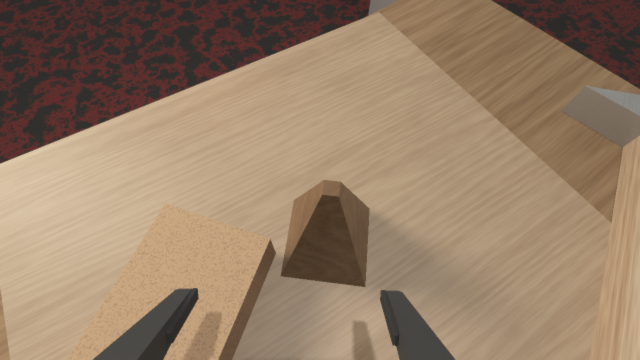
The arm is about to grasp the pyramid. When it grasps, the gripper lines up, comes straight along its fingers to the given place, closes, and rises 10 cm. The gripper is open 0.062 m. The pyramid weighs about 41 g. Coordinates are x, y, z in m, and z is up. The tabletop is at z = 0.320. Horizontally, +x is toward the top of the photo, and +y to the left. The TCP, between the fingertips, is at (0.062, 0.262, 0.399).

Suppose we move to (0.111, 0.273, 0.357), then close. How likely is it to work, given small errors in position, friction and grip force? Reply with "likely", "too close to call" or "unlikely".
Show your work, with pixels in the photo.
Open fingertips: (220, 209) and (338, 211)
Their height above the table: 0.037 m
Way in: a finger hits the pyramid at (347, 224).
Answer: unlikely
